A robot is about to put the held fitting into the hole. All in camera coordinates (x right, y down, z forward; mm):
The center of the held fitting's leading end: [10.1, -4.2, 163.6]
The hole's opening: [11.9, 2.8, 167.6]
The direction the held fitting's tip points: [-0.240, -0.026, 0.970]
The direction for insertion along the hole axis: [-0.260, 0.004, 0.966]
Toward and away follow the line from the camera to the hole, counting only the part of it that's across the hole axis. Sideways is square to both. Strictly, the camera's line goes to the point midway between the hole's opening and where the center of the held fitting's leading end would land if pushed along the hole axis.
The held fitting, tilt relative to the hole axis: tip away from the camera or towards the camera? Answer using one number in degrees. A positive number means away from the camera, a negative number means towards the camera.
1
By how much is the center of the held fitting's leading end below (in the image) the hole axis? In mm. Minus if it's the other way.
-7.1
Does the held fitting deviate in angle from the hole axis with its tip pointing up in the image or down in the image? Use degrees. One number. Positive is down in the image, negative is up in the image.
-2
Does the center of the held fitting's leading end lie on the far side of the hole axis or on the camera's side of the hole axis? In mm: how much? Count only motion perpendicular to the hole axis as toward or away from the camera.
2.6 mm to the camera's side
